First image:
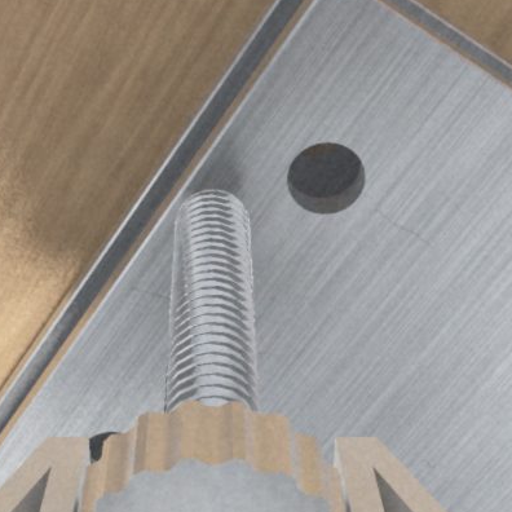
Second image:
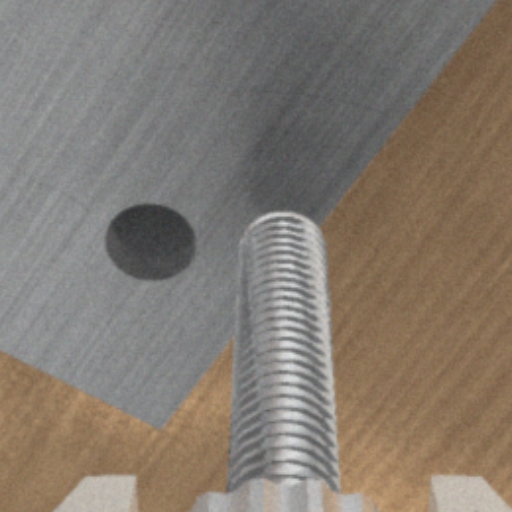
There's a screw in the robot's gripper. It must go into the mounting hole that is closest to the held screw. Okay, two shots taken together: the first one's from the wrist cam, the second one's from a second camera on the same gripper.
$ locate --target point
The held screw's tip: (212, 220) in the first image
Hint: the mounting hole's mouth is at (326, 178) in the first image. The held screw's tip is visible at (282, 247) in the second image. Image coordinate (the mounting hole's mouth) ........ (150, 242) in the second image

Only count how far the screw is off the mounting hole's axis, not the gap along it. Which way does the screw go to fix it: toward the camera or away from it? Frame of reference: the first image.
Toward the camera, 1 mm.

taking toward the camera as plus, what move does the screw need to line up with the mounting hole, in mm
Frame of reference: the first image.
+1 mm

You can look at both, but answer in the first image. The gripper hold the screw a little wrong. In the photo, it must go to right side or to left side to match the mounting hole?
Right side

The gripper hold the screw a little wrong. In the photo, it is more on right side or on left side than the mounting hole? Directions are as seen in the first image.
Left side

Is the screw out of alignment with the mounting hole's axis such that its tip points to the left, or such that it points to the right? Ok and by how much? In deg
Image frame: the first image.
0°

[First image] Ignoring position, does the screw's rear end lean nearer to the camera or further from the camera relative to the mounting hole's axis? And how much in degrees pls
further, 2°

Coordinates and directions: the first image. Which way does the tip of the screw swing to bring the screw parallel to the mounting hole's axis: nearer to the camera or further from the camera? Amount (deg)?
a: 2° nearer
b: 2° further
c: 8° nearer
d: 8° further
b
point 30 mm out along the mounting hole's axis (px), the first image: (350, 284)
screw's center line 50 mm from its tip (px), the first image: (211, 470)
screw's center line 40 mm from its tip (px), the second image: (283, 476)
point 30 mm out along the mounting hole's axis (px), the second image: (124, 404)
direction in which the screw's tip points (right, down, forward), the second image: [0.00, -0.45, 0.89]
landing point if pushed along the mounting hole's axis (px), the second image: (282, 218)
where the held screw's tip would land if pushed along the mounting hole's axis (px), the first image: (212, 200)
